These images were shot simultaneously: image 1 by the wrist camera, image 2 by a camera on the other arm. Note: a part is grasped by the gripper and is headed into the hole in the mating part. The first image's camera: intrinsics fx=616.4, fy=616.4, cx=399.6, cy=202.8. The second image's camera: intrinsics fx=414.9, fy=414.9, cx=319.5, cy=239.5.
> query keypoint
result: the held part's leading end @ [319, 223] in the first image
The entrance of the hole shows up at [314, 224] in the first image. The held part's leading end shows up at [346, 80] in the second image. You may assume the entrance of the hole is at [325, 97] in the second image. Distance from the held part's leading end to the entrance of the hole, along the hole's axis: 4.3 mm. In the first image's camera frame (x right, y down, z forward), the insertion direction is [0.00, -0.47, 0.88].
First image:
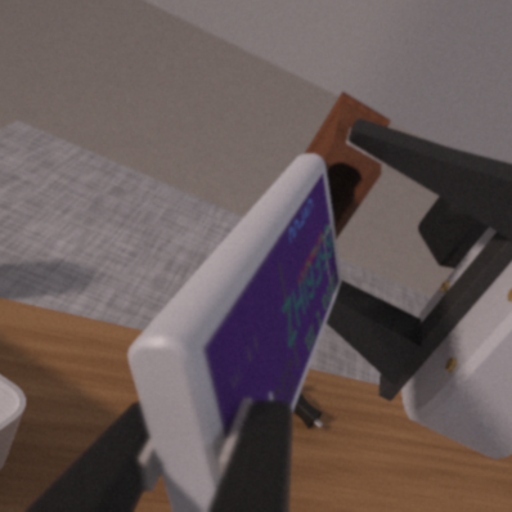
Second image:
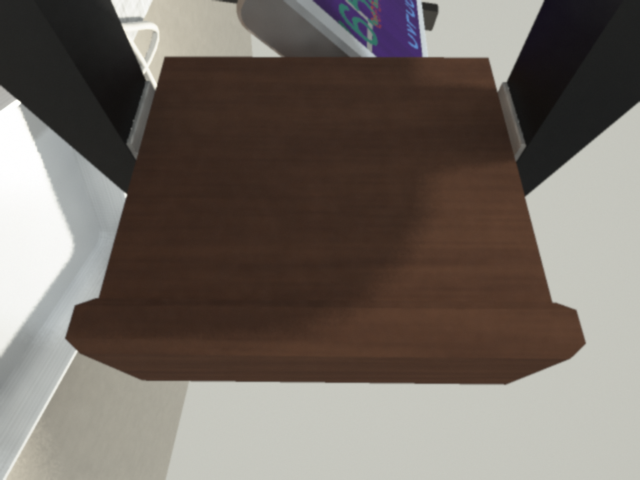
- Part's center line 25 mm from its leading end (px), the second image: [351, 13]
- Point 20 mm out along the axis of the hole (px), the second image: [326, 24]
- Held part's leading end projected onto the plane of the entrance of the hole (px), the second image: [346, 97]
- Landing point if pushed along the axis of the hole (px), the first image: [320, 216]
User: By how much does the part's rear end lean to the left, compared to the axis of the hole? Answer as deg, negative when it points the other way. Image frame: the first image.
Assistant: 6.7
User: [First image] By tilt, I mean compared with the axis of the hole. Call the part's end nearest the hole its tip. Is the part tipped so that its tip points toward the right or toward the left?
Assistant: Its tip points toward the right.
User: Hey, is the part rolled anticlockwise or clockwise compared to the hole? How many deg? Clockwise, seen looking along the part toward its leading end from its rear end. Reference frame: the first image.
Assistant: Anticlockwise, 38.6°
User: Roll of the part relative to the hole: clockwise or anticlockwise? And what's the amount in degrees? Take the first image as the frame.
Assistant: Anticlockwise, 38.6°
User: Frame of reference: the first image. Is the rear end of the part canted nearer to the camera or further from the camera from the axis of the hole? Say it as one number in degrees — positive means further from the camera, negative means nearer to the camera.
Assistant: -6.6
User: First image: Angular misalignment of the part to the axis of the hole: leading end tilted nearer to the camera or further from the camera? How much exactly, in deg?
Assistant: Further, 6.6°
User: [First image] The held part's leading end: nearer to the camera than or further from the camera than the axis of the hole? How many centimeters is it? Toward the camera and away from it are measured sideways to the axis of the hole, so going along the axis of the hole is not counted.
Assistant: Nearer, 0.35 cm
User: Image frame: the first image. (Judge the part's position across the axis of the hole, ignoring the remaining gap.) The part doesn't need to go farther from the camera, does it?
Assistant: Yes, it does.
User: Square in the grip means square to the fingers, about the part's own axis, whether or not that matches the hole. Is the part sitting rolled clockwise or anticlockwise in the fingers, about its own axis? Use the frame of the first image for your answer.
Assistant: Anticlockwise
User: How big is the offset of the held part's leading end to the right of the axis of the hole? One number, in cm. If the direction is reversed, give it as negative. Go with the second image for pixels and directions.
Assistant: 0.37
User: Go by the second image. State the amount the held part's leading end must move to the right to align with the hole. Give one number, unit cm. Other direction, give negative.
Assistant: -0.37
